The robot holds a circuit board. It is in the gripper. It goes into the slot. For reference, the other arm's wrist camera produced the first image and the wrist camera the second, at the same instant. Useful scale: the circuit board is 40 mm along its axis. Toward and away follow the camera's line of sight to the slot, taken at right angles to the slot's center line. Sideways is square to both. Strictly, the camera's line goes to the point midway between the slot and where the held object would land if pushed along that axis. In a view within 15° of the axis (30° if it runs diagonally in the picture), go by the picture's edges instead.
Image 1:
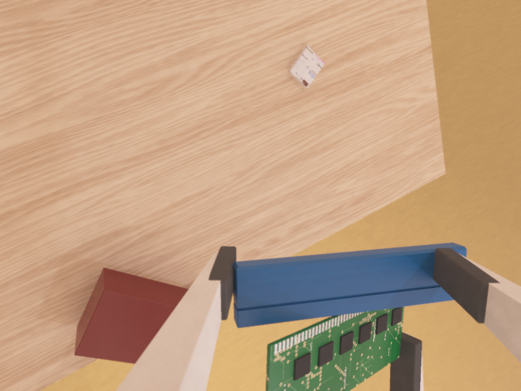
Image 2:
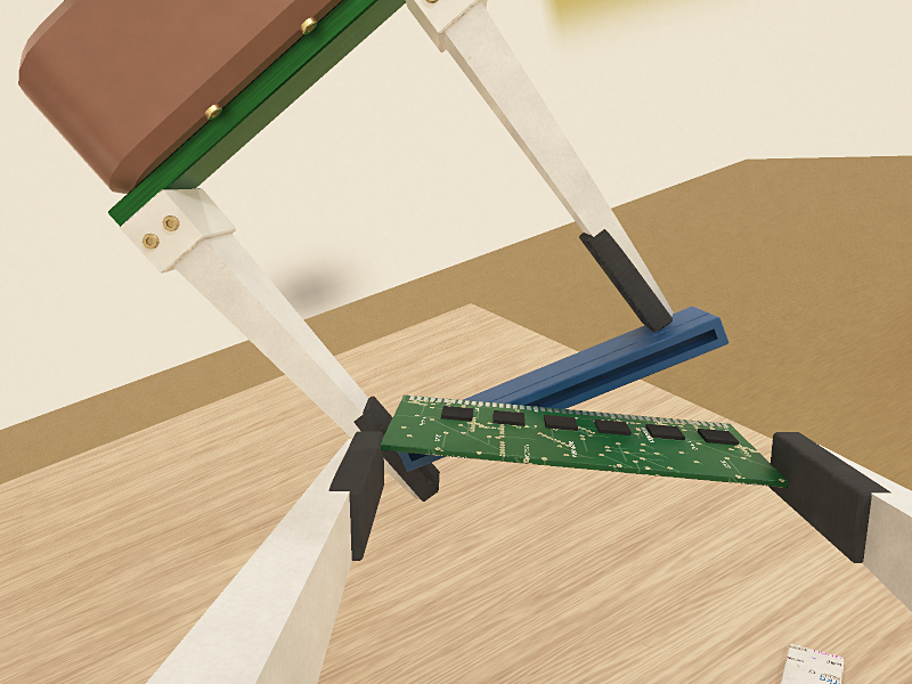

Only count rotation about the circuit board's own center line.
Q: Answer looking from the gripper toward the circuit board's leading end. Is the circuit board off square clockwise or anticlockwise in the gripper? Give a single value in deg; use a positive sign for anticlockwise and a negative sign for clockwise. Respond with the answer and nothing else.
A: -4.2
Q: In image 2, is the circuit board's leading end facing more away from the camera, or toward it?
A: away
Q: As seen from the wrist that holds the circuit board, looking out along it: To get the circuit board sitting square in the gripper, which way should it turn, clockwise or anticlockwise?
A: anticlockwise
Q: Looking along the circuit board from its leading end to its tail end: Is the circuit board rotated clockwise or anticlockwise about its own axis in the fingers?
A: anticlockwise
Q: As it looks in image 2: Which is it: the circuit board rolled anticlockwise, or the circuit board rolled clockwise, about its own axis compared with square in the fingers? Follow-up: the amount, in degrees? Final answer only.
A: 4.2° clockwise
